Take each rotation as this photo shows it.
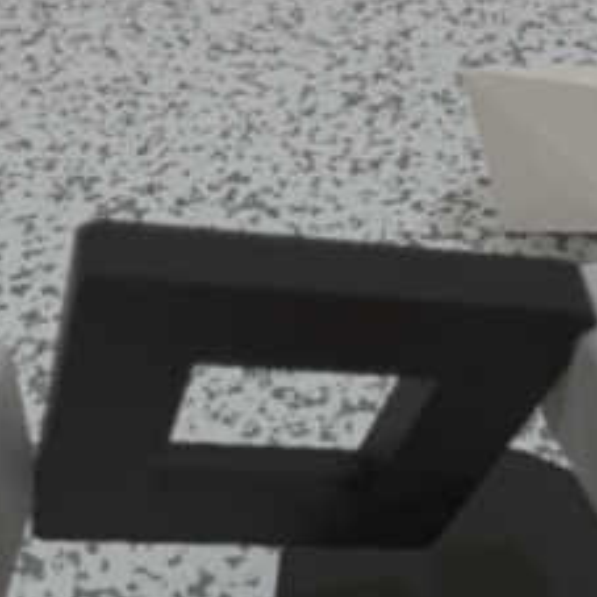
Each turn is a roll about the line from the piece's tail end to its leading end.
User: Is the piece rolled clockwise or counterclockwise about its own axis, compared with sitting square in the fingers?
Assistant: Clockwise

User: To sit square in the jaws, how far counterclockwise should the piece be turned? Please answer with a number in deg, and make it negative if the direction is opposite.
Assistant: 18.2
